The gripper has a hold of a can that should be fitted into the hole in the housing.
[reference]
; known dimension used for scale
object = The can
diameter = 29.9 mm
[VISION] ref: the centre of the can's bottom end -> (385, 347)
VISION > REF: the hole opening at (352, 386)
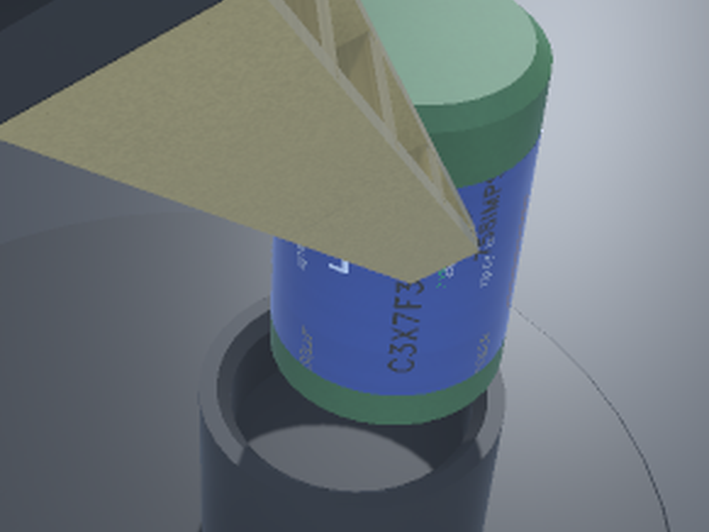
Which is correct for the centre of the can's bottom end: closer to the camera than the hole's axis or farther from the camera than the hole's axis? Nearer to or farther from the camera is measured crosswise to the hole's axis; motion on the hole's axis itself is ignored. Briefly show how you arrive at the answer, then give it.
Lower end at (385, 347), hole at (352, 386)
Gap along the axis ≈ 6.9 mm
Pushed straight in, it lands at (381, 384)
Its miss has a component of 4.9 px farther from the camera
Scale that way ≈ 5.58 px/mm
Offset = 4.9 / 5.58 = 0.9 mm
So: farther
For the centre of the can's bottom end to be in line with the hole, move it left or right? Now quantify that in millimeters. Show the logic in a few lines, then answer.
Lower end at (385, 347), hole at (352, 386)
Gap along the axis ≈ 6.9 mm
Pushed straight in, it lands at (381, 384)
Its miss has a component of 28.9 px right
Scale that way ≈ 7.57 px/mm
Offset = 28.9 / 7.57 = 3.8 mm
So: 3.8 mm left
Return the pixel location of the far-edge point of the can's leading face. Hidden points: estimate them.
(390, 279)
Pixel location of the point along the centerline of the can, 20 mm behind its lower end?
(396, 232)
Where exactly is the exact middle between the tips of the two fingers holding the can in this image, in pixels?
(420, 144)
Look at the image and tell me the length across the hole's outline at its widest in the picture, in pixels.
243
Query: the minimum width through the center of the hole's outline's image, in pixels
179
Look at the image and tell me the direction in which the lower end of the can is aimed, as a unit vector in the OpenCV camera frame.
[-0.05, 0.72, 0.69]
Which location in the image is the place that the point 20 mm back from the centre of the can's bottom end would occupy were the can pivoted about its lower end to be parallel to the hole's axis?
(396, 232)
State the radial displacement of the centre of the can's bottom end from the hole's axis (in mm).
3.9
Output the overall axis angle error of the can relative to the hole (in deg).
0
